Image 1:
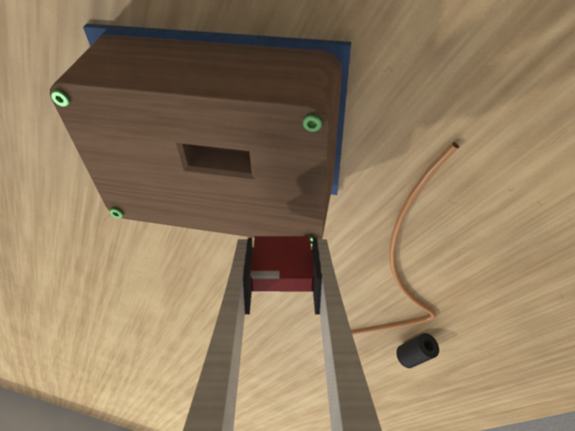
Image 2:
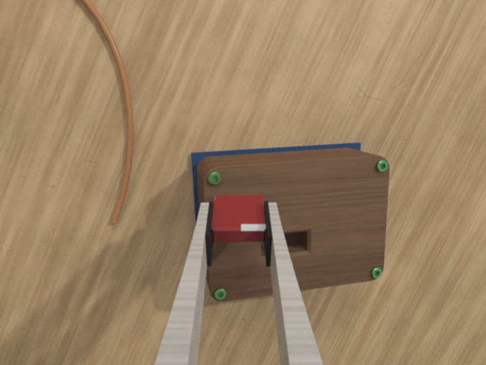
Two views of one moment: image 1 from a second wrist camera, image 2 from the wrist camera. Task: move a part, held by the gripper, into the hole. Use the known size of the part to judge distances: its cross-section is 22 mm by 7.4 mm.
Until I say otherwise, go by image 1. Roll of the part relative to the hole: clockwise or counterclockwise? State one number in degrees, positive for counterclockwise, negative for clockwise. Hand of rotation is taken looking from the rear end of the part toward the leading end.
0
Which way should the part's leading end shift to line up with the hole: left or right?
left
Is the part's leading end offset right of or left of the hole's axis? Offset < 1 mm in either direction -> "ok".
right
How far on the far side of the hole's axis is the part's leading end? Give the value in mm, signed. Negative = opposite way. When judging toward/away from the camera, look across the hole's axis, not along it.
20.1
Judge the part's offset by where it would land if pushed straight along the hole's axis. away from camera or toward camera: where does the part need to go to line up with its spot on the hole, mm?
toward camera, 20.1 mm
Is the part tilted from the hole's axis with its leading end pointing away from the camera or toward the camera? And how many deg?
away, 21 degrees
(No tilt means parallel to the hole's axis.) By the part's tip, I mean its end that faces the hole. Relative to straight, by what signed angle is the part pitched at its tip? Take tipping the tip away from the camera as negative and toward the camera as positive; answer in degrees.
-21°
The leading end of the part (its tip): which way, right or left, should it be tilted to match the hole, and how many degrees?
Right, 6°
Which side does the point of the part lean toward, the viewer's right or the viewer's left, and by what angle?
The viewer's left, 6°
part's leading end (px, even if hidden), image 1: (282, 242)
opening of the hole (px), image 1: (216, 161)
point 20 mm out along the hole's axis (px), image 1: (198, 200)
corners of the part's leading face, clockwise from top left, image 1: (256, 236), (308, 236), (307, 248), (257, 248)
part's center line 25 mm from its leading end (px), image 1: (282, 283)
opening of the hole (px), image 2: (285, 244)
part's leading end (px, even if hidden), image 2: (238, 200)
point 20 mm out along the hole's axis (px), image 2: (299, 260)
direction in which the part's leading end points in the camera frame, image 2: [0.00, -0.51, 0.86]
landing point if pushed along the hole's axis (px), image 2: (234, 194)
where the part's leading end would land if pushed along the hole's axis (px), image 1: (287, 221)
